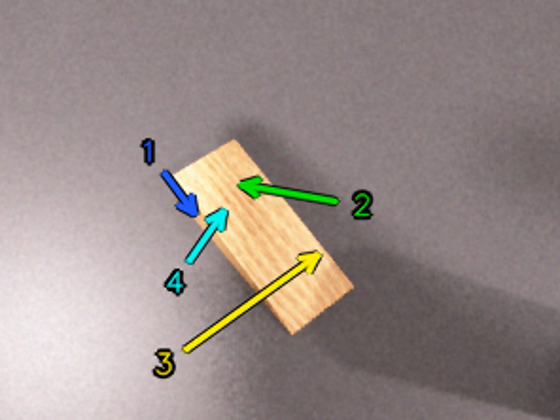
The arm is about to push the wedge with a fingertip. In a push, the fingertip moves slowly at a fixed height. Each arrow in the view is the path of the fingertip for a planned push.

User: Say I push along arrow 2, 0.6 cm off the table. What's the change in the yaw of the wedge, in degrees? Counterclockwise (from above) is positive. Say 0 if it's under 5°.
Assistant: 20
